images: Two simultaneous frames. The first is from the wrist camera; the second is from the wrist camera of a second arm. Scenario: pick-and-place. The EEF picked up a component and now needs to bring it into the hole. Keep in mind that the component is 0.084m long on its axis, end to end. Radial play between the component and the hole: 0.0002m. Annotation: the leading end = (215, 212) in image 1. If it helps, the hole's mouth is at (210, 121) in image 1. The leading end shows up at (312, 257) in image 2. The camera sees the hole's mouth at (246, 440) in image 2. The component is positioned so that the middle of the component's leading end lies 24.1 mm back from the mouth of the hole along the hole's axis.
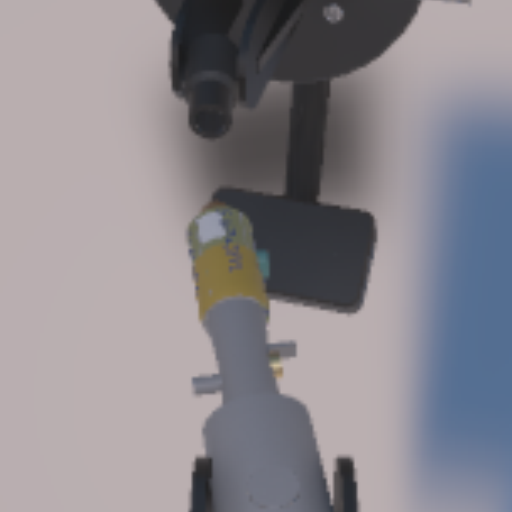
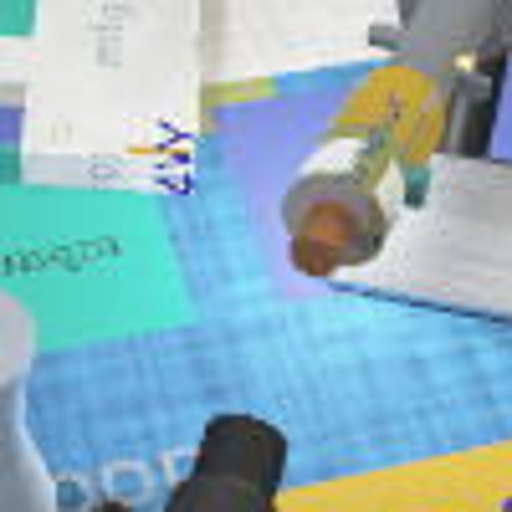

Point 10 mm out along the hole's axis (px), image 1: (208, 153)
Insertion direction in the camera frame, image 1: [-0.01, -0.83, 0.56]
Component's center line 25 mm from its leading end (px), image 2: (383, 136)
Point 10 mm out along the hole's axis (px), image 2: (268, 367)
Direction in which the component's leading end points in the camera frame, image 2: [-0.41, 0.70, -0.59]
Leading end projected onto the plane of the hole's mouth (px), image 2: (262, 425)
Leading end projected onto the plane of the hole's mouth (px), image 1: (218, 134)

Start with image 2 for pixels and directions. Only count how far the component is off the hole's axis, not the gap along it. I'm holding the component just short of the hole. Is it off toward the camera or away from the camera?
It's off toward the camera.

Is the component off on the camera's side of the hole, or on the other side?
the camera's side

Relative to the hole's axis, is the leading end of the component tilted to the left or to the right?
Left

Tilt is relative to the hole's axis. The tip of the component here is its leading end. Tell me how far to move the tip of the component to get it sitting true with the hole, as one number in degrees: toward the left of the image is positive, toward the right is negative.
-10°

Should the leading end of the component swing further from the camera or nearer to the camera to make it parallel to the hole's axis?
Further

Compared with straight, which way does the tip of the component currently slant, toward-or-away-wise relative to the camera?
Toward the camera

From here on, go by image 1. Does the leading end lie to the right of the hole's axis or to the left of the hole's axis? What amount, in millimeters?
2 mm right

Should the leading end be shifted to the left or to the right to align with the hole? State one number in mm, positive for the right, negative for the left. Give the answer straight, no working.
-2

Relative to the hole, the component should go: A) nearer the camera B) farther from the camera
A
